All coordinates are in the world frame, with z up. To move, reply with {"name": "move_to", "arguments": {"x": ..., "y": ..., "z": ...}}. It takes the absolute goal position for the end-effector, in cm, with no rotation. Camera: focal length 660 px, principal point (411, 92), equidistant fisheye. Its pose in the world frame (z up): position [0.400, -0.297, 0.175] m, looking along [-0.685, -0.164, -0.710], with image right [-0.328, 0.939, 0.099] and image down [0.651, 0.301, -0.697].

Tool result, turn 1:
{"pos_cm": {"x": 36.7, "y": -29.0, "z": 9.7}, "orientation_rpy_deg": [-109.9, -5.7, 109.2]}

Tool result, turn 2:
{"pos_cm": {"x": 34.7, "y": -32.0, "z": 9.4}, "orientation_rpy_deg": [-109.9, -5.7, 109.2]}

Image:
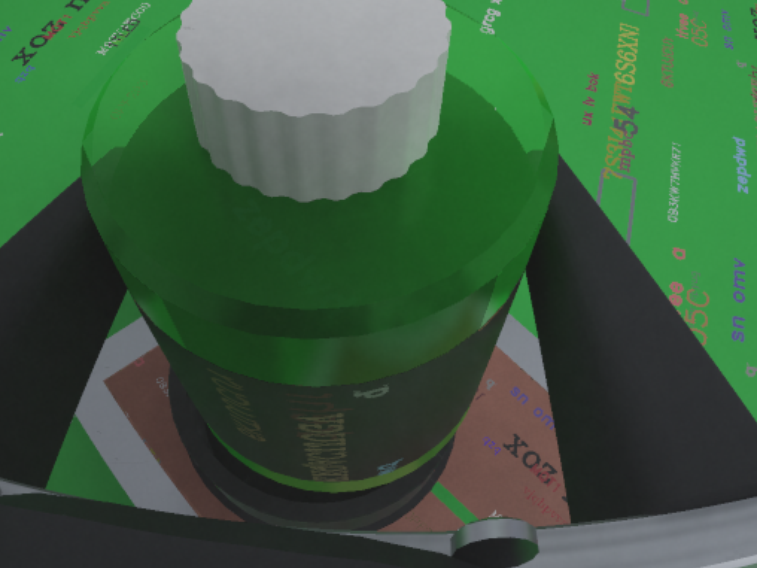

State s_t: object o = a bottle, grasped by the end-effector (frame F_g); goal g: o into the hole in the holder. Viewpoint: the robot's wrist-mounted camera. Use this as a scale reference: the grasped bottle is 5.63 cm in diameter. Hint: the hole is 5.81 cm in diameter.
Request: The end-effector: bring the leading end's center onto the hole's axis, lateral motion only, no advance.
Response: {"name": "move_to", "arguments": {"x": 34.6, "y": -32.5, "z": 9.4}}
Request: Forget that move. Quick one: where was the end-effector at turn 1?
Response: {"x": 36.7, "y": -29.0, "z": 9.7}
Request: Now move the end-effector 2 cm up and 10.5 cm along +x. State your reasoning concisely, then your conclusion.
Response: Now at {"x": 34.7, "y": -32.0, "z": 9.4}
Move by {"x": 10.5, "y": 0.0, "z": 2.0}
x: 34.7 + 10.5 = 45.2
y: -32.0 + 0.0 = -32.0
z: 9.4 + 2.0 = 11.4
Answer: {"name": "move_to", "arguments": {"x": 45.2, "y": -32.0, "z": 11.4}}
